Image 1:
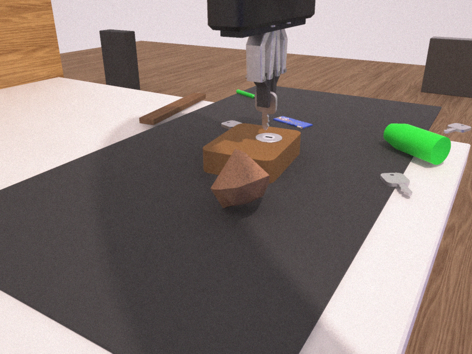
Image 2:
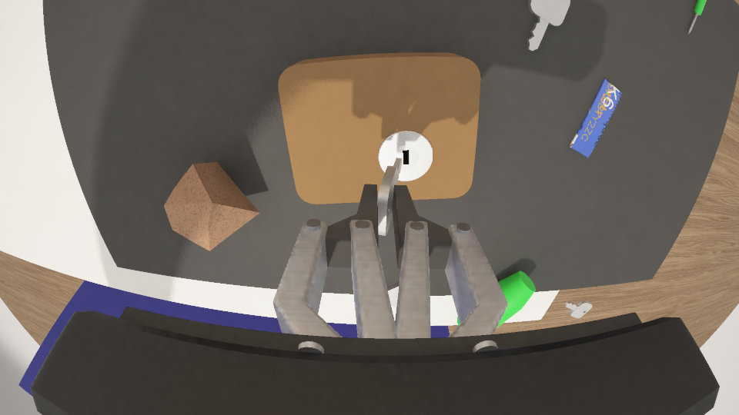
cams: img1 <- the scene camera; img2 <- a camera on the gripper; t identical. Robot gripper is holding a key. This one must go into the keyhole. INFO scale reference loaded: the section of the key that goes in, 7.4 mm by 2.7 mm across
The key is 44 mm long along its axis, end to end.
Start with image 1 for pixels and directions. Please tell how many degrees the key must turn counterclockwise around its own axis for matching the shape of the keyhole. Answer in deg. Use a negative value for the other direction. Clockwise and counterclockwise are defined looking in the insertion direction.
5
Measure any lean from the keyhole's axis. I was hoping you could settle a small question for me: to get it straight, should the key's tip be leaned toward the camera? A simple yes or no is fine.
Yes
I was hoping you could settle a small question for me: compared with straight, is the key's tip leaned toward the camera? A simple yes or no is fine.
No
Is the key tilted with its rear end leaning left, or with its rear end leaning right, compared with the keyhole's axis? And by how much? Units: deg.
Left, 1°
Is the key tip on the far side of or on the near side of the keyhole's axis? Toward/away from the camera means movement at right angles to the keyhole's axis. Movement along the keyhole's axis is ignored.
Near side
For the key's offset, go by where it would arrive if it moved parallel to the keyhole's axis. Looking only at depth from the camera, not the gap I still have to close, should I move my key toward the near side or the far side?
Toward the far side.
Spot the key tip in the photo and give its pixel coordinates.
[265, 129]
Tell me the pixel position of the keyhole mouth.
[268, 137]
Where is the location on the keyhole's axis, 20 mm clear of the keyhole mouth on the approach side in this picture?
[269, 119]
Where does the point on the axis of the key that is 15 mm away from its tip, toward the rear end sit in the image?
[265, 116]
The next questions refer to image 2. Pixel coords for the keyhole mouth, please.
[406, 157]
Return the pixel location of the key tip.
[399, 161]
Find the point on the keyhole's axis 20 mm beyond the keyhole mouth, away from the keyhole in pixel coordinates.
[410, 175]
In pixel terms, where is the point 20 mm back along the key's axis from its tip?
[392, 183]
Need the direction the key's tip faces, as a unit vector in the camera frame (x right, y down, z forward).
[0.23, -0.59, 0.77]
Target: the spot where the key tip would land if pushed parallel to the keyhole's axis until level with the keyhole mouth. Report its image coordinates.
[397, 153]
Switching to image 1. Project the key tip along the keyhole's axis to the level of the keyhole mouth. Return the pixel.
[265, 138]
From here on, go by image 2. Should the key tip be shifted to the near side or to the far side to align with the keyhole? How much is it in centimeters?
Far side, 0.27 cm
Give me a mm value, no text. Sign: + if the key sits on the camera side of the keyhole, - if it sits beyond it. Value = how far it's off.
2.7
